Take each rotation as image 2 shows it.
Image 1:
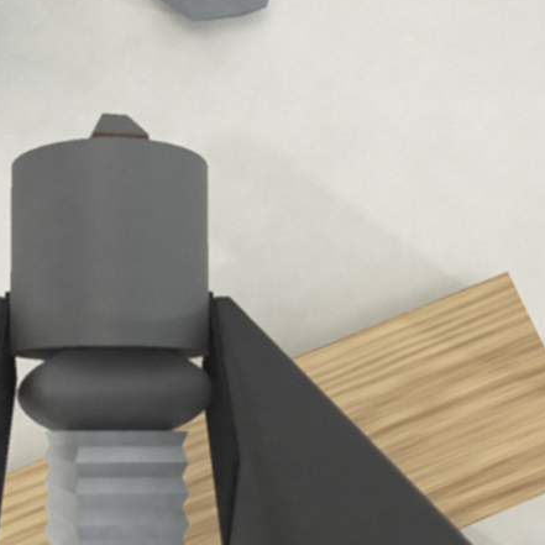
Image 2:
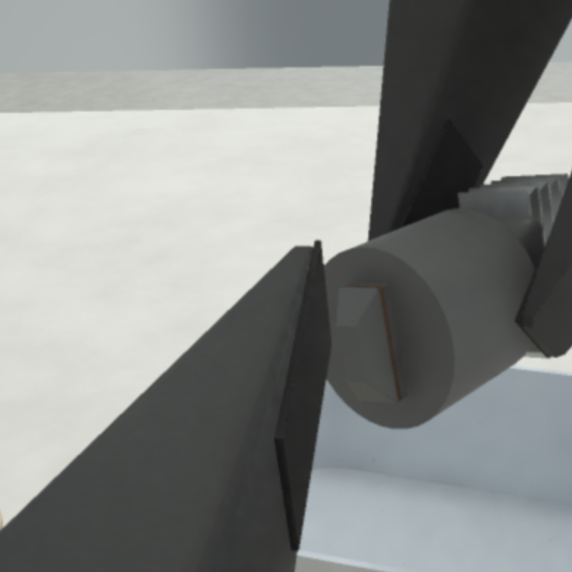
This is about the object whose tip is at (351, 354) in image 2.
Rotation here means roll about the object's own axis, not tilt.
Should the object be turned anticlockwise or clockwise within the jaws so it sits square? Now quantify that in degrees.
11.1° clockwise
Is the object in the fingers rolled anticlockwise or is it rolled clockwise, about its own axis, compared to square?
anticlockwise
